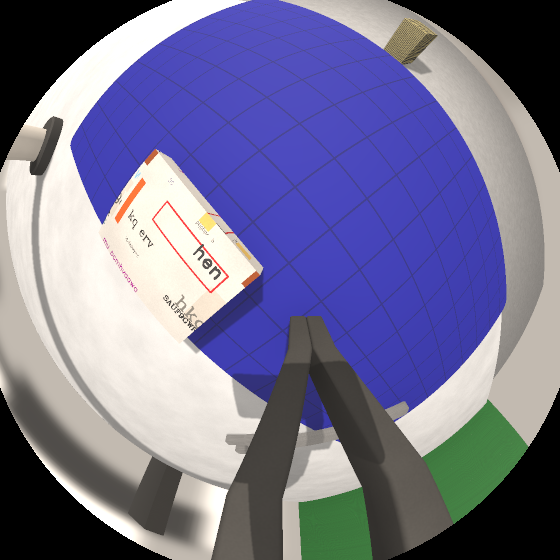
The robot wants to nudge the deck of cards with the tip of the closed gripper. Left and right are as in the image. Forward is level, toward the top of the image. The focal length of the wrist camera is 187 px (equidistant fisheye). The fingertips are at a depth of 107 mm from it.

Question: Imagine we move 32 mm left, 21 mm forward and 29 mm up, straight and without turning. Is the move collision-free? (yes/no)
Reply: yes

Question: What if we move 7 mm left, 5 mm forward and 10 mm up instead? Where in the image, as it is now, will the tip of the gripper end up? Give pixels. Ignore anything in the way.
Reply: (295, 330)
